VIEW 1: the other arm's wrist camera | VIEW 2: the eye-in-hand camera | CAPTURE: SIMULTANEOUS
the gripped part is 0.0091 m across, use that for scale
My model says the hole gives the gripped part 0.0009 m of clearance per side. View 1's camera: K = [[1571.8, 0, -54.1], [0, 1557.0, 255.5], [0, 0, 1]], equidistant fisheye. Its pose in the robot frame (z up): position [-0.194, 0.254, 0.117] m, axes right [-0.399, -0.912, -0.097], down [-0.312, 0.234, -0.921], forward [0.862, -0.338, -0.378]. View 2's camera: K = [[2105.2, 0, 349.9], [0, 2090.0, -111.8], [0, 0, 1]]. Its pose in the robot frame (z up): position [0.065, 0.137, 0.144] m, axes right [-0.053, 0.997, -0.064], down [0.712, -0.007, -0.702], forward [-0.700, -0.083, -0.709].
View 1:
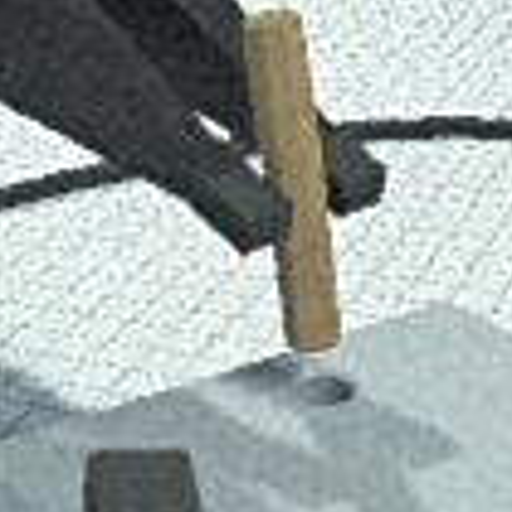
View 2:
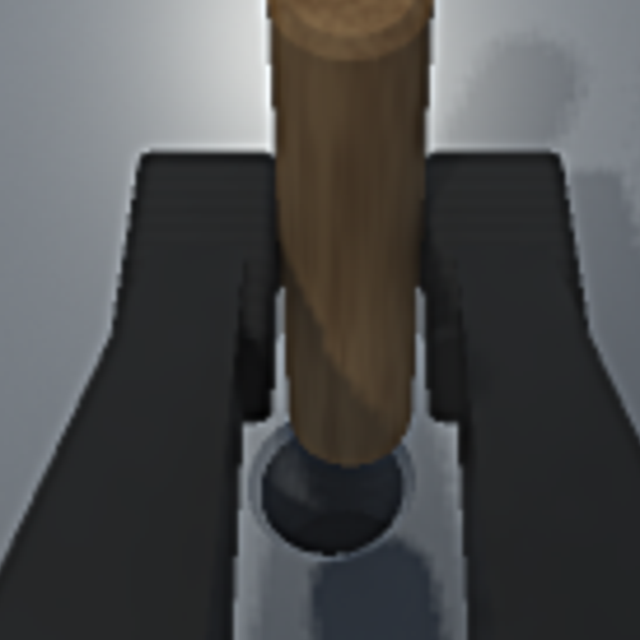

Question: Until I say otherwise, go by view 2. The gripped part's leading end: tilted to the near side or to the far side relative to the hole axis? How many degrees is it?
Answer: 6° to the far side

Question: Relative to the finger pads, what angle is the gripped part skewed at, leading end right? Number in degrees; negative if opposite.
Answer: 0

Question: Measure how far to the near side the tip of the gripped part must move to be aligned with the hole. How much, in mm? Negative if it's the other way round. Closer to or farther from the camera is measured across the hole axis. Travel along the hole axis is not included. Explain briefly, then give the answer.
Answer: View 2: leading end at (350, 412), hole at (331, 483)
View 1: leading end at (314, 343), hole at (320, 387)
Let g be the gap along the axis, d the offset away from view 2's camera, and s the offset to the right in view 2
s ≈ 2.1 mm
In view 2 it looks 4.7 mm out along the axis: 0.49 g + 0.87 d - 0.01 s = 4.7
In view 1 it looks 6.8 mm out along the axis: 0.89 g - 0.32 d - 0.34 s = 6.8
Solving: g = 8.6 mm, d = 0.6 mm
=> 0.6

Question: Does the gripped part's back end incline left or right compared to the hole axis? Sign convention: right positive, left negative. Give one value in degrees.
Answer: 3
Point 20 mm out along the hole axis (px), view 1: (320, 272)
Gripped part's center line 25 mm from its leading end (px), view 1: (295, 192)
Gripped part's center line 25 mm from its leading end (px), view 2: (350, 240)
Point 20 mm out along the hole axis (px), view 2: (310, 338)
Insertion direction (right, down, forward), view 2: [0.06, 0.70, 0.71]
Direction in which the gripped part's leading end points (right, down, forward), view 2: [0.00, 0.64, 0.77]
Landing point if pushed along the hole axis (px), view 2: (357, 472)
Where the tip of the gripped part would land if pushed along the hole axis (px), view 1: (314, 392)

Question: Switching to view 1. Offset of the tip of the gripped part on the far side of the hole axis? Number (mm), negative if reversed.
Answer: -1.9

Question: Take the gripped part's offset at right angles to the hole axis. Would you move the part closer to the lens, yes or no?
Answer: No

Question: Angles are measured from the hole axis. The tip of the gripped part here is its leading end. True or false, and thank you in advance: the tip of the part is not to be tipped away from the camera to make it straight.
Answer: False
